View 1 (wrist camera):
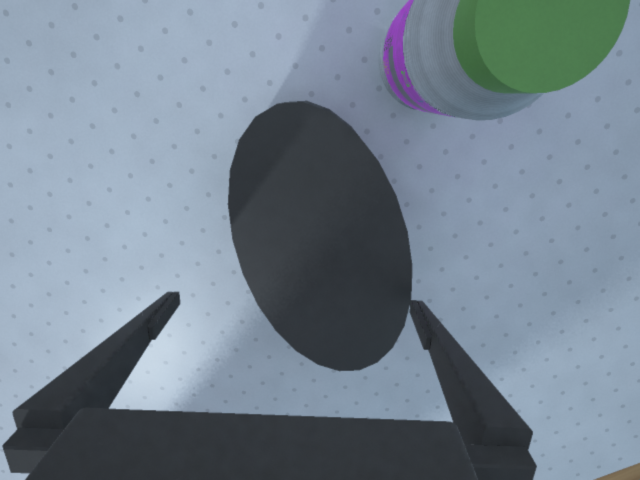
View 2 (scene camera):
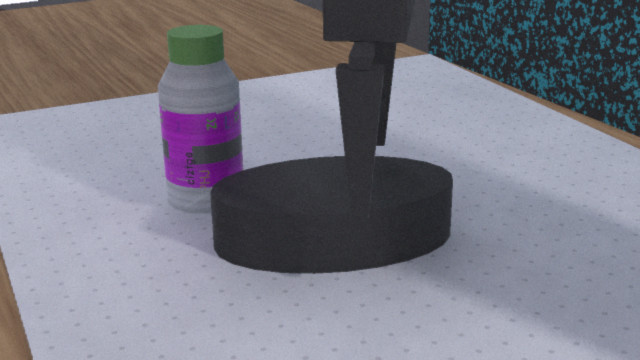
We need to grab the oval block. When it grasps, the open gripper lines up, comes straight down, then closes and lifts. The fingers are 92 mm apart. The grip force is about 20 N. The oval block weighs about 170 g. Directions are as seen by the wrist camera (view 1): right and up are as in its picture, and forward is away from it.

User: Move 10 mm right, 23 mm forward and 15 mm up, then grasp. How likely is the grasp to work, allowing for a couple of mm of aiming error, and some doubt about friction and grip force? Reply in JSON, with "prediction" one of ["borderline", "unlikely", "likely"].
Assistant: {"prediction": "likely"}

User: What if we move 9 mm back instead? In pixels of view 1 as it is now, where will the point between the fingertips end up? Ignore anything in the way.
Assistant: (293, 305)

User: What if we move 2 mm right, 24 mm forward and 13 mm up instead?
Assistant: (303, 264)

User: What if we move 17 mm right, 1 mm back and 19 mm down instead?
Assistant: (337, 348)

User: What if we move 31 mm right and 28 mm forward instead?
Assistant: (363, 292)

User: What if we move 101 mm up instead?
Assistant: (294, 49)
